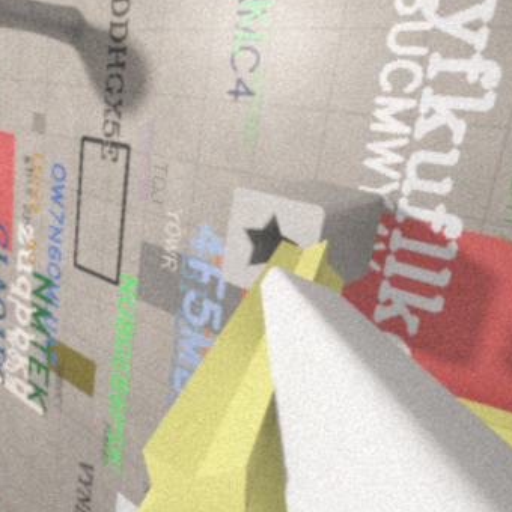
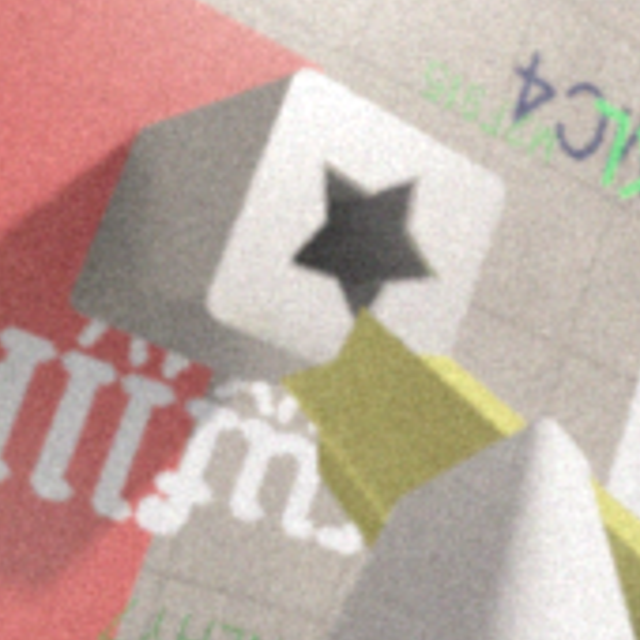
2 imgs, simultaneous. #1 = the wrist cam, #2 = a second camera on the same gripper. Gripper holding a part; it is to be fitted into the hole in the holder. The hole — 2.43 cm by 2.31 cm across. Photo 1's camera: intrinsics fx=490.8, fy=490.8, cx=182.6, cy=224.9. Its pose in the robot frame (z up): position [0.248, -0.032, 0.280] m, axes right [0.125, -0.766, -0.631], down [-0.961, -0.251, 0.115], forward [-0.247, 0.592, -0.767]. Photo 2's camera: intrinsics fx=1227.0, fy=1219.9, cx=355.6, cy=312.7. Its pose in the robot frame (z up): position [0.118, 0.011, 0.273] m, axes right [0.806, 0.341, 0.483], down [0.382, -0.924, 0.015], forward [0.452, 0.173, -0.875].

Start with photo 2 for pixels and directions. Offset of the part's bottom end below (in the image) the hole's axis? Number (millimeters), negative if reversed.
21.4
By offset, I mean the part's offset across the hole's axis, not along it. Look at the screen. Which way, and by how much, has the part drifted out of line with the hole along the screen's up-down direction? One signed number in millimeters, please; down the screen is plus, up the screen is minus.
+21.4 mm
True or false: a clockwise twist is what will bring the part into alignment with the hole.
False
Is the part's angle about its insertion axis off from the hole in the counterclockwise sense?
No.
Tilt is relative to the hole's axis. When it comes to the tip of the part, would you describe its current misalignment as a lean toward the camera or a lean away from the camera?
Away
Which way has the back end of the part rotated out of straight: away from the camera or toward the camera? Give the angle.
Toward the camera, 10°
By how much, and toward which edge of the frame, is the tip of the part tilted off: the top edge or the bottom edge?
16° toward the top edge
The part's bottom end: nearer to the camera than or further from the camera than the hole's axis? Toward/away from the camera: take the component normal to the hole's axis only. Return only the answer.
nearer
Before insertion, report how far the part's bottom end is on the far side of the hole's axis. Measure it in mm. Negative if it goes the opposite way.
-7.2
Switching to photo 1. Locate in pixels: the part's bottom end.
(306, 269)
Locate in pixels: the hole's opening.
(268, 246)
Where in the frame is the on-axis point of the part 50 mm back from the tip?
(278, 334)
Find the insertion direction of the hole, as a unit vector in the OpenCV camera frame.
[0.63, -0.11, 0.77]
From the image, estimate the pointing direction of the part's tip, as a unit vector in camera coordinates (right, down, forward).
[0.36, -0.24, 0.90]
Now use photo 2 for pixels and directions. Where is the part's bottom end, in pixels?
(365, 393)
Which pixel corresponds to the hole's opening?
(366, 242)
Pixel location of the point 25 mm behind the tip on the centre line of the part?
(431, 467)
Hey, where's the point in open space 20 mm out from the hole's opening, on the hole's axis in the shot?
(440, 237)
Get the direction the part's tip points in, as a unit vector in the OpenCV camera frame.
[-0.30, -0.28, 0.91]
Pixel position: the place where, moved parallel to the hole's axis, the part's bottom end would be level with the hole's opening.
(318, 387)
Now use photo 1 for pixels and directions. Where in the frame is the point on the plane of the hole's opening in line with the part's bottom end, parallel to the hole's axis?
(323, 261)
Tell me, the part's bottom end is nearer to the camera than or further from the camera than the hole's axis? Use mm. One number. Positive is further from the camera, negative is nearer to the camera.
-19.2
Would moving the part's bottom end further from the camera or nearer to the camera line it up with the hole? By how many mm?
further, 19.2 mm
